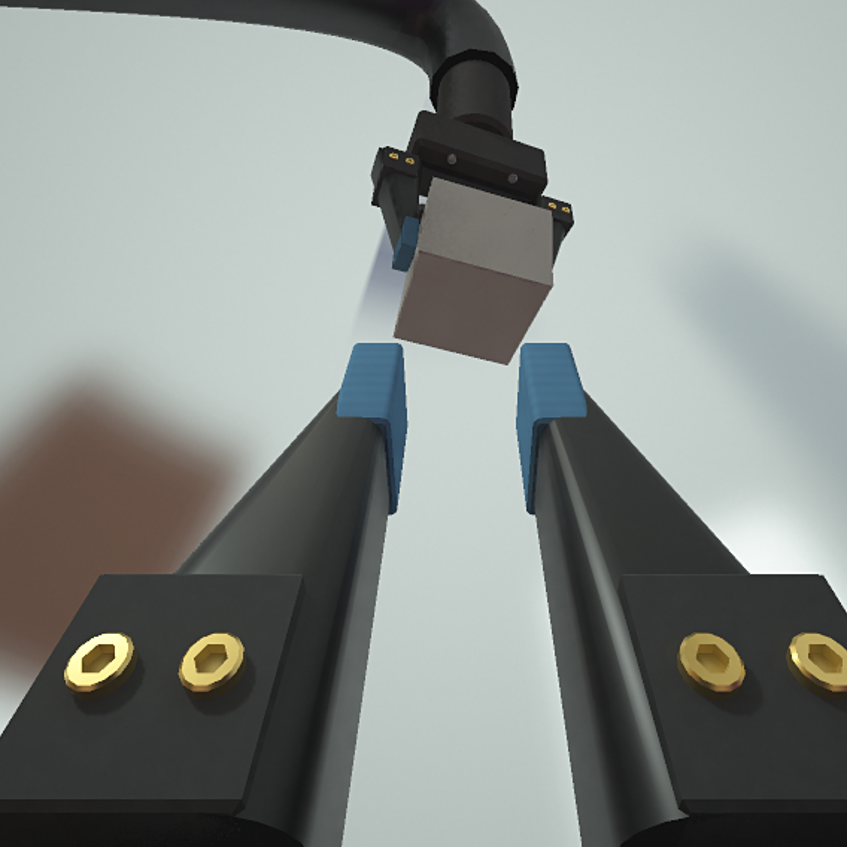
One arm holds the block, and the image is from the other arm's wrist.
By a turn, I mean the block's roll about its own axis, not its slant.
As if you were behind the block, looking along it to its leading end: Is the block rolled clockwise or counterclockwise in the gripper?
Clockwise
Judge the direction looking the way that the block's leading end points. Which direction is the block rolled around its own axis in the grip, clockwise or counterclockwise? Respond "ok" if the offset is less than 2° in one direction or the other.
Clockwise
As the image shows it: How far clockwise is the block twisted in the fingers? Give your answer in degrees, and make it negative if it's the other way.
-4
